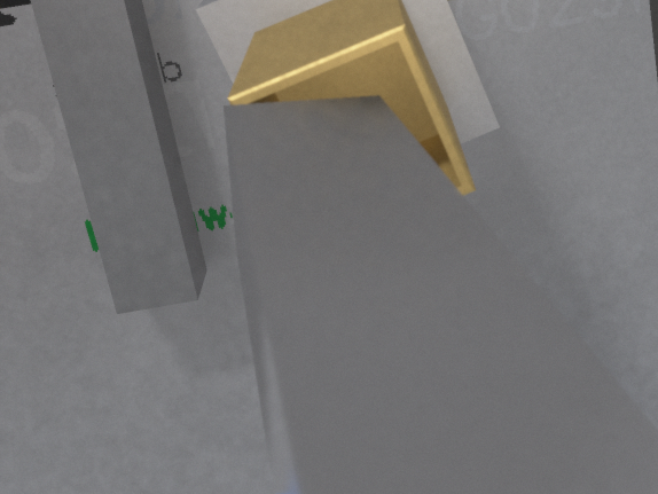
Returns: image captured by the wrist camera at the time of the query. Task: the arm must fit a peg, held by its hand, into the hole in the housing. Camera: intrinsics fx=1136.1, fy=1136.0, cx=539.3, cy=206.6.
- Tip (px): (307, 174)
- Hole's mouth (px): (355, 146)
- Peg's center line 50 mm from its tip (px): (370, 326)
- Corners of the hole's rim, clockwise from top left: (243, 105), (398, 40), (461, 185), (315, 247)
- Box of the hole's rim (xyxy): [243, 40, 461, 247]
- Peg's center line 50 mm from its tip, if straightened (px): (289, 348)
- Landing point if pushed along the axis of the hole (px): (309, 158)
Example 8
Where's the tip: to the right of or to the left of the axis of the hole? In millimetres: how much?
Left, 6.0 mm
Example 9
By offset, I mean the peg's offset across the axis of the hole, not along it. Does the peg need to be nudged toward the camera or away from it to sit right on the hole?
Toward it
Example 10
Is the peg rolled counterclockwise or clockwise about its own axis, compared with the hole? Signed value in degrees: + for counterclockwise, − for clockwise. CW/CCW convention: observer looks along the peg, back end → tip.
-21
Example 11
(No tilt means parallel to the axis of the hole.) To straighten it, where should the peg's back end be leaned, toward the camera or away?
It should be leaned away from the camera.
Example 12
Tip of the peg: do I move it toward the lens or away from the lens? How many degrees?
Toward the lens, 2°
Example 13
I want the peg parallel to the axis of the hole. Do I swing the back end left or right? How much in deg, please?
Left, 8°
